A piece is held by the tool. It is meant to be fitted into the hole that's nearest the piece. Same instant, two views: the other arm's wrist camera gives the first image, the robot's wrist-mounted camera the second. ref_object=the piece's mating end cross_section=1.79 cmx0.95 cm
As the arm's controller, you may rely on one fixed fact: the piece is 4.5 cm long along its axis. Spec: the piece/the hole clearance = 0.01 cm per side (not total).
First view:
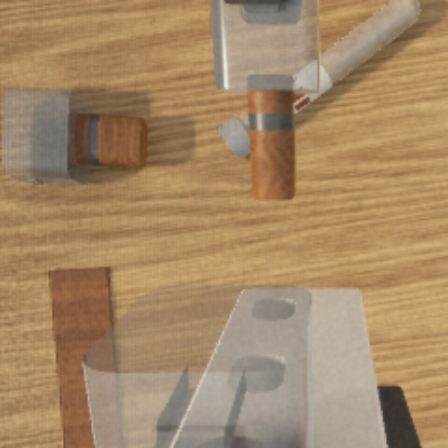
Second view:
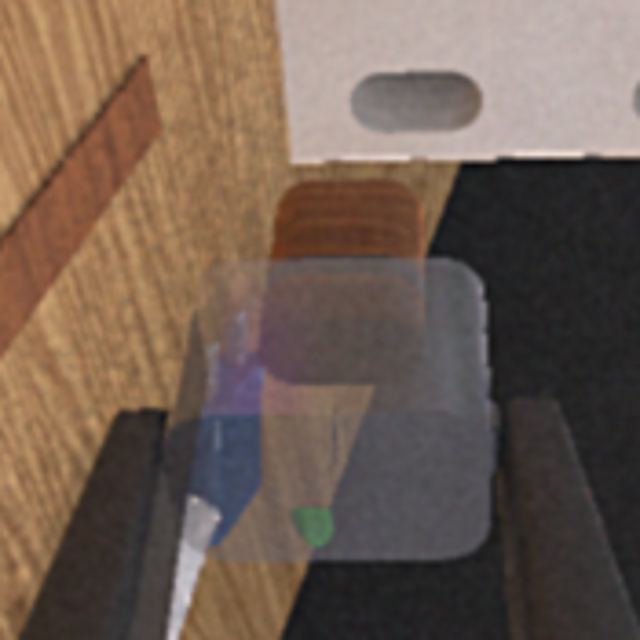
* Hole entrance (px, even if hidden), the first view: (273, 308)
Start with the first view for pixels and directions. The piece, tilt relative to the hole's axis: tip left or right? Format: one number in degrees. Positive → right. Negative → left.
0
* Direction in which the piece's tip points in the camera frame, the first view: [0.00, 0.95, 0.32]
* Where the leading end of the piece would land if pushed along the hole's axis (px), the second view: (353, 101)
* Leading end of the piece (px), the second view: (350, 209)
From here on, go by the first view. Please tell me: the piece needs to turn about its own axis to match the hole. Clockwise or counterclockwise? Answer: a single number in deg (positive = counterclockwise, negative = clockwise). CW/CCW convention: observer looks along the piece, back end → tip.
0
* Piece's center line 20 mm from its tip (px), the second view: (343, 318)
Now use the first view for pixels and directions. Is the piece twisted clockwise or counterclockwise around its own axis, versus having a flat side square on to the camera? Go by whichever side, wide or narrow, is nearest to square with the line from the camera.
Clockwise
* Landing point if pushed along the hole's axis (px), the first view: (278, 298)
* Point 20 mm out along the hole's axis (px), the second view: (419, 189)
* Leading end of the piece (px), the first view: (274, 196)
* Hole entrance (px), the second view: (416, 102)
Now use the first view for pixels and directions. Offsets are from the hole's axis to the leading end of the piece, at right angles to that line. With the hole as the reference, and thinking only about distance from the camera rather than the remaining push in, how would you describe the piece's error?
Further from the camera than the target
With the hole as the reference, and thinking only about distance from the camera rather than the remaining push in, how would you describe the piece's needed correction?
Closer to the camera
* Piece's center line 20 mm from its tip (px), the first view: (271, 104)
